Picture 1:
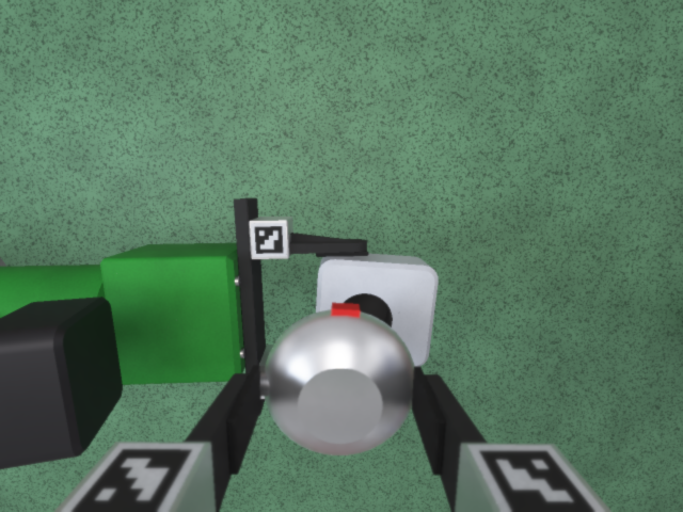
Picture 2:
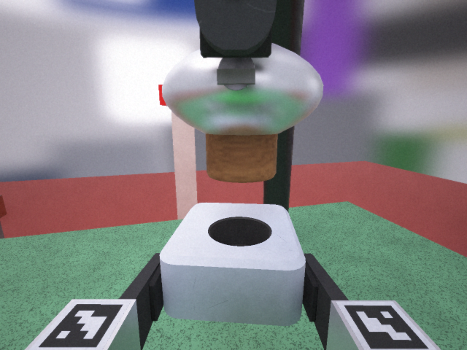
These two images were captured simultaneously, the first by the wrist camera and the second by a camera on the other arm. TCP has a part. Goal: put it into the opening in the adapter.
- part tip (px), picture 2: x=241, y=174
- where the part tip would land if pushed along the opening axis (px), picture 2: x=240, y=244
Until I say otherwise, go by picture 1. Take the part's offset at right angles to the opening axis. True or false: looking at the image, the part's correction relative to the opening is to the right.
True
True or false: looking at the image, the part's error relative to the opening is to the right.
False
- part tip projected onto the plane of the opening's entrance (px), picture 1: x=339, y=320
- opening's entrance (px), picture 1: x=364, y=320
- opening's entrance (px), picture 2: x=239, y=229
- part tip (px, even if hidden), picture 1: x=339, y=346
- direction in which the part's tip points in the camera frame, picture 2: [0.00, 0.97, 0.23]
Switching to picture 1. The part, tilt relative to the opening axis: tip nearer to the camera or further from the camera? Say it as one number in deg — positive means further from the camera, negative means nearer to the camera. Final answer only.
0
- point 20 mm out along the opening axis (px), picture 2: x=240, y=181
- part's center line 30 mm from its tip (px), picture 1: x=340, y=392
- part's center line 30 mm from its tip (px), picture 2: x=241, y=77
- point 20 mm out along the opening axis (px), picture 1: x=367, y=339
